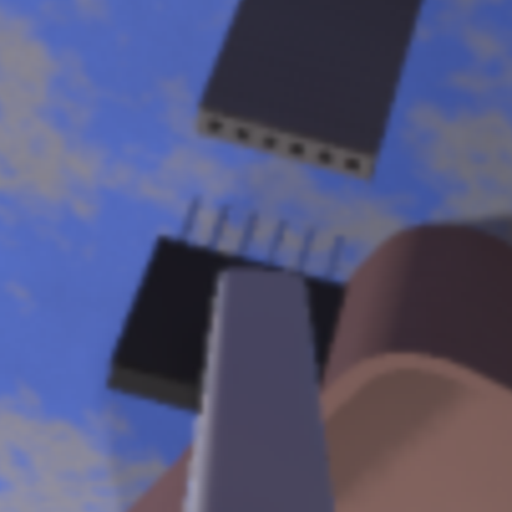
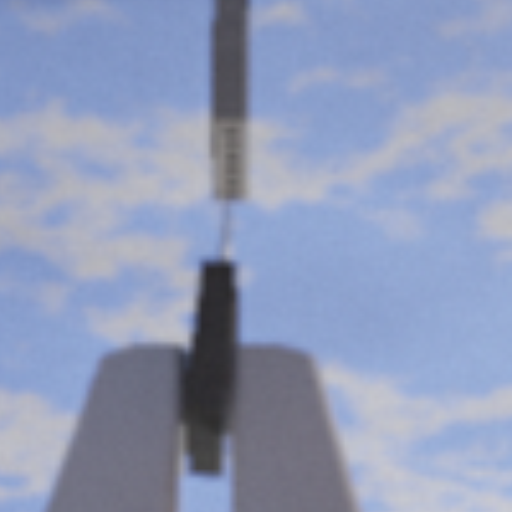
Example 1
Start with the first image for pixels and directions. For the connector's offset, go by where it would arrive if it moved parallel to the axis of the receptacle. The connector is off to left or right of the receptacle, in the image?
Right

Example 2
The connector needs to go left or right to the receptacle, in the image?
Left

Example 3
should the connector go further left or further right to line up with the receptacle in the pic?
further left

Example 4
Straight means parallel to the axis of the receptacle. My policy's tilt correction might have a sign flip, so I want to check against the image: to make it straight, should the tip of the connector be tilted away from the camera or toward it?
The tip should be tilted toward the camera.
